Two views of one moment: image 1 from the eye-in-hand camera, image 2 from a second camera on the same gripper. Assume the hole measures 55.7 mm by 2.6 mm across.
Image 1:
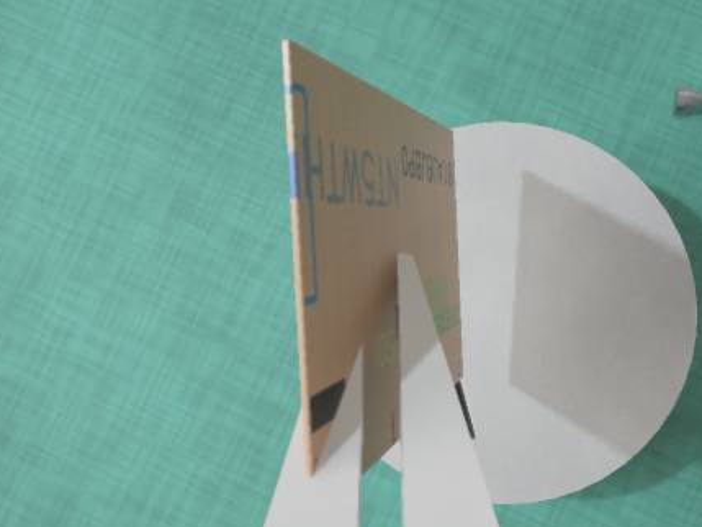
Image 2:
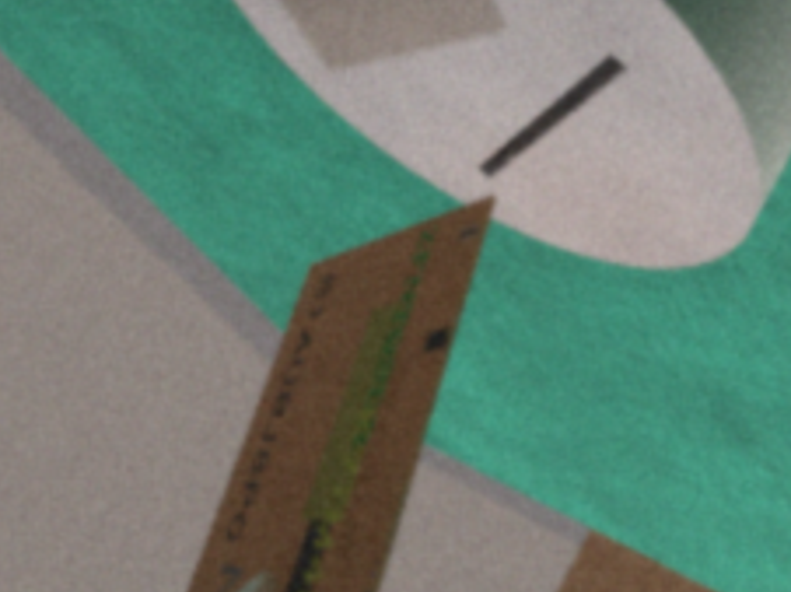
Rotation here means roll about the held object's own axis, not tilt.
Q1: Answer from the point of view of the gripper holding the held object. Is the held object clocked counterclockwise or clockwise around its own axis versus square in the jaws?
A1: Counterclockwise
